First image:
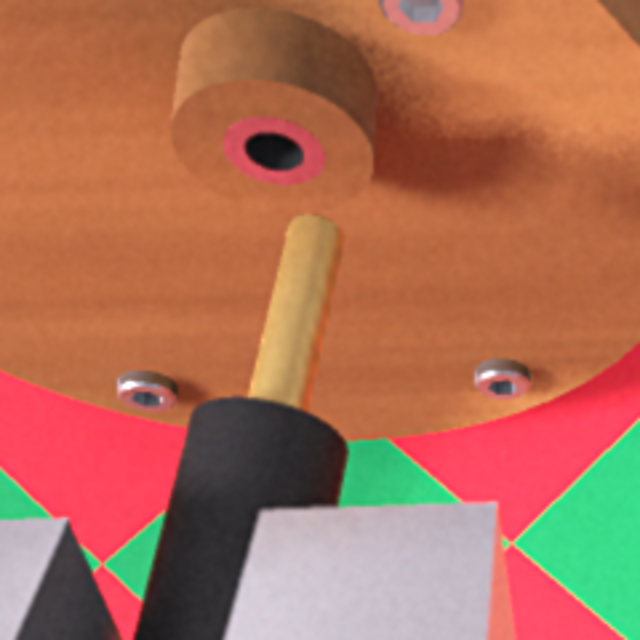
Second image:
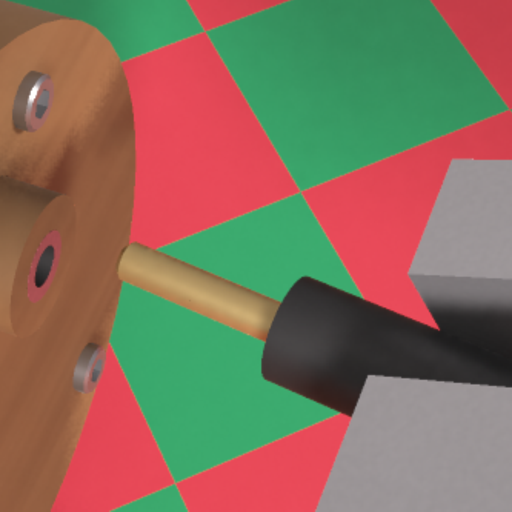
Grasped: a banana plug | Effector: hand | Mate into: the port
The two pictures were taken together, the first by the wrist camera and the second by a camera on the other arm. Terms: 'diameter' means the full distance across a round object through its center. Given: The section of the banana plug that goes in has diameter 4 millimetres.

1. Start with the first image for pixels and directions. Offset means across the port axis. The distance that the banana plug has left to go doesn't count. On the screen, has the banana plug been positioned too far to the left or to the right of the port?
It has been positioned too far to the right.

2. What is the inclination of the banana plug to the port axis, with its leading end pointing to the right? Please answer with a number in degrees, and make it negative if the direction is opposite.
7
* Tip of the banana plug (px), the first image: (318, 226)
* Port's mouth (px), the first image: (274, 151)
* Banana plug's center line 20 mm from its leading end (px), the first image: (264, 464)
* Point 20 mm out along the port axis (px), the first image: (254, 381)
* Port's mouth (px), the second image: (44, 266)
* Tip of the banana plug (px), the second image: (123, 258)
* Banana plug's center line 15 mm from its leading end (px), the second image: (258, 316)
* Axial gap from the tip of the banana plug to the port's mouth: 6.9 mm
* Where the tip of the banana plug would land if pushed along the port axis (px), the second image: (60, 238)
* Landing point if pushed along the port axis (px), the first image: (323, 152)
